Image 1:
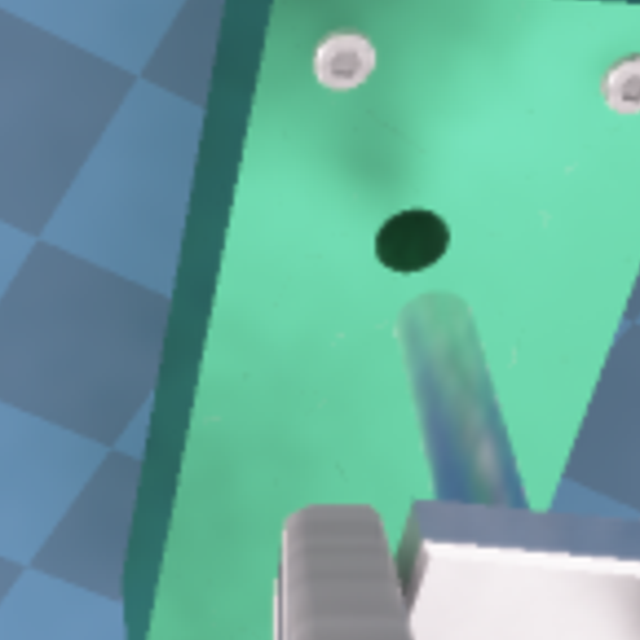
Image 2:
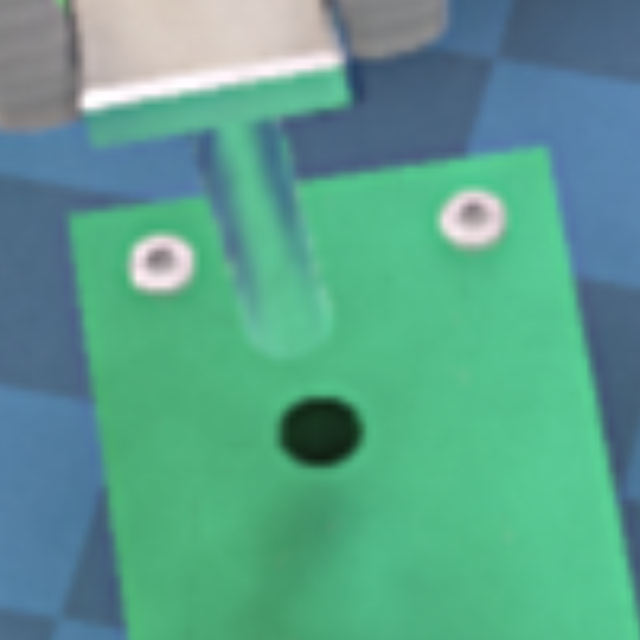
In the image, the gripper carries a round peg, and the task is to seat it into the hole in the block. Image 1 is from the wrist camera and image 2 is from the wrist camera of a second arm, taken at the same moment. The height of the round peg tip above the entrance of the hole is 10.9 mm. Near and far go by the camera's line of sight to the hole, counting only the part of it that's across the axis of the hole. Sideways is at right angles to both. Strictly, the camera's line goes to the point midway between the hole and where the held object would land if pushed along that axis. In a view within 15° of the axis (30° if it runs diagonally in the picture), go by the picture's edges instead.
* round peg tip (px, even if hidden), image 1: (433, 318)
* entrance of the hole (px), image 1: (412, 241)
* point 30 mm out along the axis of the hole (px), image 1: (499, 496)
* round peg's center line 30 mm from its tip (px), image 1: (510, 616)
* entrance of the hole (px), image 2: (320, 431)
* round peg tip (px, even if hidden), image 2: (290, 327)
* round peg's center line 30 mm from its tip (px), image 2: (203, 15)
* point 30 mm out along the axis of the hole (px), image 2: (260, 135)
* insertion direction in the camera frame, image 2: [-0.04, 0.42, 0.91]
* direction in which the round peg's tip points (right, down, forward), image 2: [0.00, 0.41, 0.91]
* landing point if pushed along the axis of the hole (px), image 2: (311, 429)
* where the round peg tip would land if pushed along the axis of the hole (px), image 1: (405, 237)

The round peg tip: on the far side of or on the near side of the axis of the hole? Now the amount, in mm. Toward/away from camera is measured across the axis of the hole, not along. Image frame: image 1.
near side, 0.5 mm

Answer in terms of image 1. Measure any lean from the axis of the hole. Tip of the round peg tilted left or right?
Right

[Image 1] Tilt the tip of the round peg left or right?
Left
